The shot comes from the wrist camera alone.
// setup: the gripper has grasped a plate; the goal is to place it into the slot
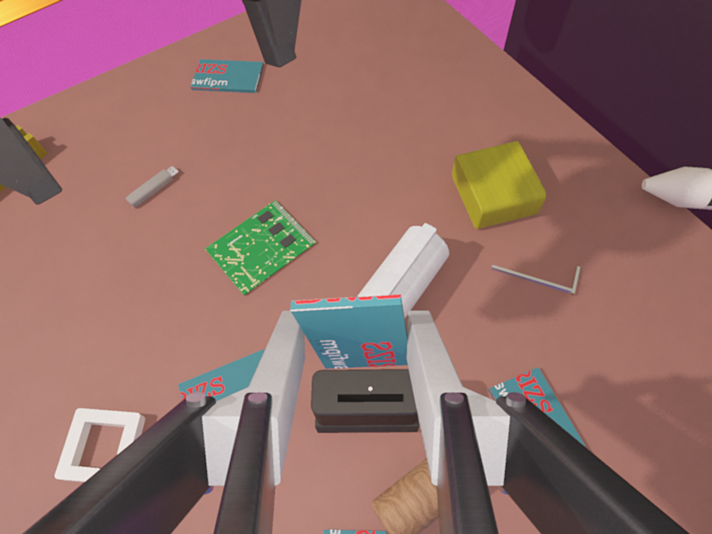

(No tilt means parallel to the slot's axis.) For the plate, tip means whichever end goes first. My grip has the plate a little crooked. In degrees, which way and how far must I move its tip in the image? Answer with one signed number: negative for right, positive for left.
6°
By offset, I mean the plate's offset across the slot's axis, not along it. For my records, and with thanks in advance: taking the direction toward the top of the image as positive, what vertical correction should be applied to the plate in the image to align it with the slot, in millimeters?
+5.7 mm
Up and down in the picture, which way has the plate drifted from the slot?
Down
